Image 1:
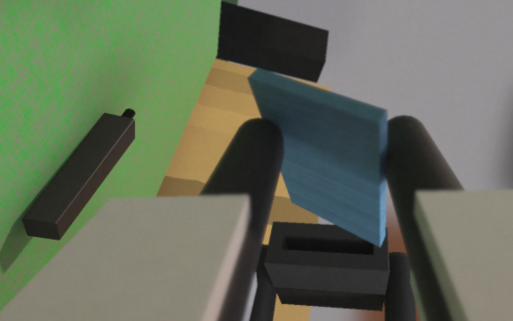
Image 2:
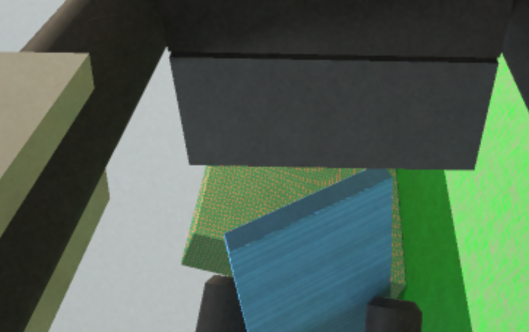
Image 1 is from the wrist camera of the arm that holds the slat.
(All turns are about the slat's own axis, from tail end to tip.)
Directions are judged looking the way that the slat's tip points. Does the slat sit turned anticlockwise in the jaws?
No
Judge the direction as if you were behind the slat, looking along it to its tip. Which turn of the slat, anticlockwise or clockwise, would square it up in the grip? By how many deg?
Anticlockwise, 30 deg
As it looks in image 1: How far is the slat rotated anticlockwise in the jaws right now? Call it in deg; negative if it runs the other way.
-30
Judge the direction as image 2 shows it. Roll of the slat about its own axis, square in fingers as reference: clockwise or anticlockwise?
Anticlockwise
